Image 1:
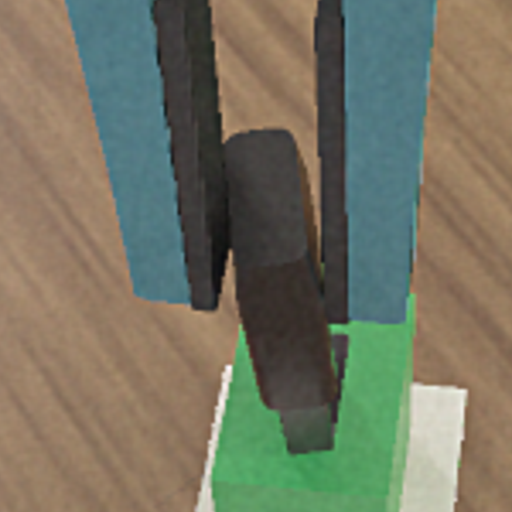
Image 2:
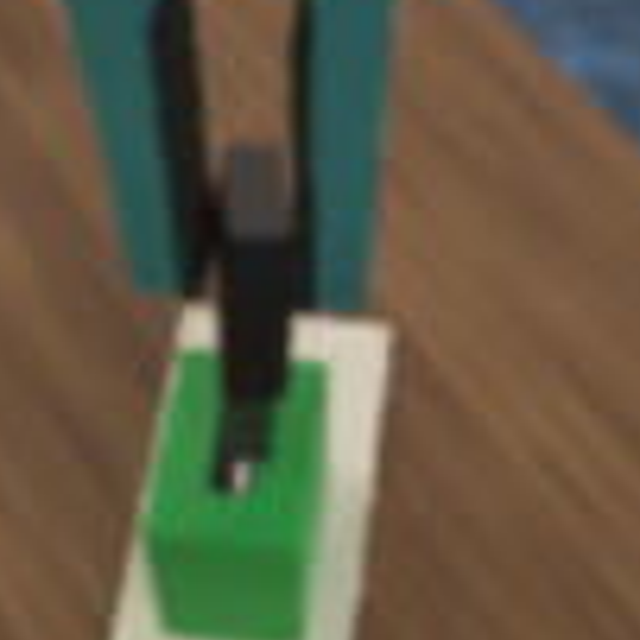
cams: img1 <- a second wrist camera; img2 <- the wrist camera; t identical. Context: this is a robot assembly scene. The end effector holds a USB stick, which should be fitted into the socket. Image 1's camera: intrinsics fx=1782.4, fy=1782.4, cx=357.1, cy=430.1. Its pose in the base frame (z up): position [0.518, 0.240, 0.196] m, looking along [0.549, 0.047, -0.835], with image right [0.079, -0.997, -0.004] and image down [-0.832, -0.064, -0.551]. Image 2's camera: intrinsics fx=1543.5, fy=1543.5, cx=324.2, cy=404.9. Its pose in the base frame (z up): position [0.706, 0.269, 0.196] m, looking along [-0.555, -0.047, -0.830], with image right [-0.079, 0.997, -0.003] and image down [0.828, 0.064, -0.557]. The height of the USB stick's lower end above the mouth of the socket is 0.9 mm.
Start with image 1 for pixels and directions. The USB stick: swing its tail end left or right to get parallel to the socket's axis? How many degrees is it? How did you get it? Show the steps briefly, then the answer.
Tip at (305, 398)
30 mm back along its center line: (270, 224)
If it were straight, that would be at (295, 193)
The difference has a component of 26.0 px left
At about 12.2 px/mm, that's 26.0 / 12.2 = 2.1 mm
Its tail end leans asin(2.1 / 30) = 4° that way, so its tip points right
Answer: right, 4°

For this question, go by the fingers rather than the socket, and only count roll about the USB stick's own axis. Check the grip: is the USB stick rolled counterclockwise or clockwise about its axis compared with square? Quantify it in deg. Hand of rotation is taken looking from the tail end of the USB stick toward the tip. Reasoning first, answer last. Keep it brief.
Across its tip, its midline runs from (282, 402) to (328, 395)
Square in the fingers, that would run from (282, 397) to (328, 400)
So it's rolled about 14° counterclockwise
Answer: counterclockwise, 14°

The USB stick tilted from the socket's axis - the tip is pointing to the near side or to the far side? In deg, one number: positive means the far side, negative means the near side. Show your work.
Tip at (305, 398)
30 mm back along its center line: (270, 224)
If it were straight, that would be at (295, 193)
The difference has a component of 28.2 px to the near side
At about 9.34 px/mm, that's 28.2 / 9.34 = 3.0 mm
Its tail end leans asin(3.0 / 30) = 6° that way, so its tip points to the far side
Answer: 6

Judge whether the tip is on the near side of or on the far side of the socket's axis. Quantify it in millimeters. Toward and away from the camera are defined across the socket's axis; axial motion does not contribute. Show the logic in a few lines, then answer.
Image 1: tip at (305, 398), socket at (316, 383)
Image 2: tip at (247, 421), socket at (238, 443)
Let g be the gap along the axis, d the offset away from image 1's camera, and s the offset to the right in image 1
s ≈ -1.1 mm
In image 1 it looks -1.4 mm out along the axis: 0.57 g + 0.82 d = -1.4
In image 2 it looks 2.4 mm out along the axis: 0.54 g - 0.84 d + 0.05 s = 2.4
Solving: g = 0.9 mm, d = -2.3 mm
Answer: near side, 2.3 mm

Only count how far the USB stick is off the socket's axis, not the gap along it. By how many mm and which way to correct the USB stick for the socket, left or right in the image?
1.1 mm right

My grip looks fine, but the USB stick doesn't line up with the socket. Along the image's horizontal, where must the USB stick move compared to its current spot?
To the right of it.

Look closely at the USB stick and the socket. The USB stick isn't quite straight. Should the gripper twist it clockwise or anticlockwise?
clockwise

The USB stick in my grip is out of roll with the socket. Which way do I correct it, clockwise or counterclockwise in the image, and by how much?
Clockwise, by 13°.
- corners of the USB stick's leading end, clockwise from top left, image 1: (276, 348), (322, 342), (335, 450), (288, 457)
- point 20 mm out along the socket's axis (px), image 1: (310, 253)
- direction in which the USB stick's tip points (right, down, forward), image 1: [0.07, 0.46, 0.89]
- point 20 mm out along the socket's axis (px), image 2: (228, 334)
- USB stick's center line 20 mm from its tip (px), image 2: (252, 294)
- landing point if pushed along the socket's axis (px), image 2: (247, 425)
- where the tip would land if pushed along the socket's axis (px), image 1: (305, 403)

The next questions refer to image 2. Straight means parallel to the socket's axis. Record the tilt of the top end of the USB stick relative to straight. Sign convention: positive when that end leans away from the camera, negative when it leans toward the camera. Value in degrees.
6°

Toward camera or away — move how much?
2.3 mm toward the camera.

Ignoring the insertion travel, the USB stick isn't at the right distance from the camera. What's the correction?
Bring it closer to the camera.
